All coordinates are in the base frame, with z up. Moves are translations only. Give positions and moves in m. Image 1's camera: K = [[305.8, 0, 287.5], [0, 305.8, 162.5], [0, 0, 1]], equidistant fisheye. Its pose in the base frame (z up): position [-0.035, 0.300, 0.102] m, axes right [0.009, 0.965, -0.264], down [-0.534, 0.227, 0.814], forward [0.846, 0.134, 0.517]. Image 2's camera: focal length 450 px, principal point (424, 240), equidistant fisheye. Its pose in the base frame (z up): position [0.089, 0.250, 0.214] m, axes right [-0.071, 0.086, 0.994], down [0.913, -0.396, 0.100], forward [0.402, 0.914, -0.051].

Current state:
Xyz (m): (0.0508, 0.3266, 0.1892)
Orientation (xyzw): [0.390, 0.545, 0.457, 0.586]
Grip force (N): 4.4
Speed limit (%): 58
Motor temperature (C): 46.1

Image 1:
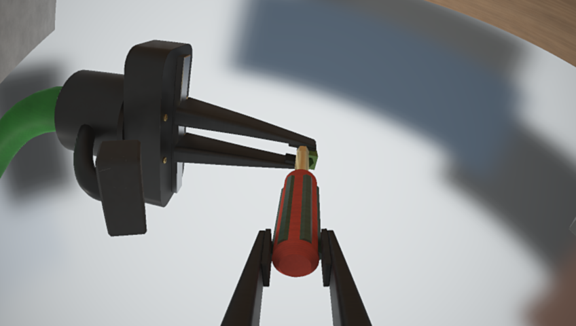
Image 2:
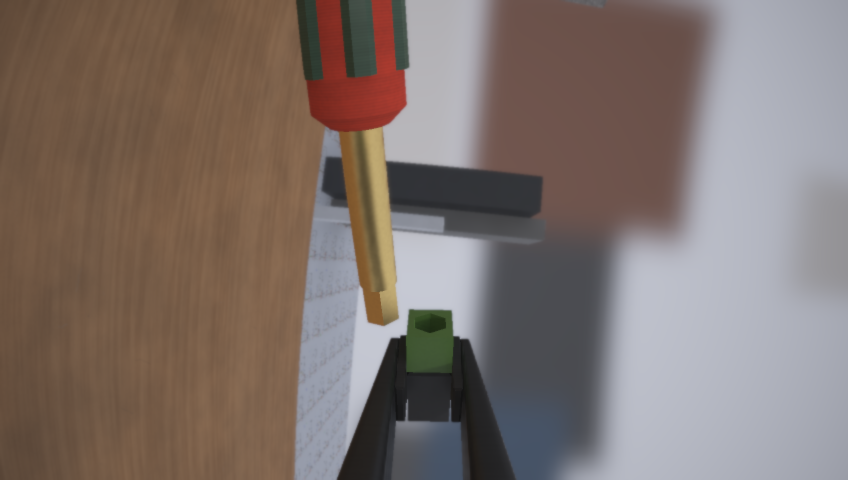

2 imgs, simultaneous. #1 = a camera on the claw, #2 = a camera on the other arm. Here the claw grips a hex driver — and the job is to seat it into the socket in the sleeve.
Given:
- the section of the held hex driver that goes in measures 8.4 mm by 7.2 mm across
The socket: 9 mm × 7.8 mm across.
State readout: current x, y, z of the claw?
(0.0508, 0.3266, 0.1892)

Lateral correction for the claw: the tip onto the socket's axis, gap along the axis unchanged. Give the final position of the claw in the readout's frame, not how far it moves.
(0.0501, 0.3340, 0.1997)
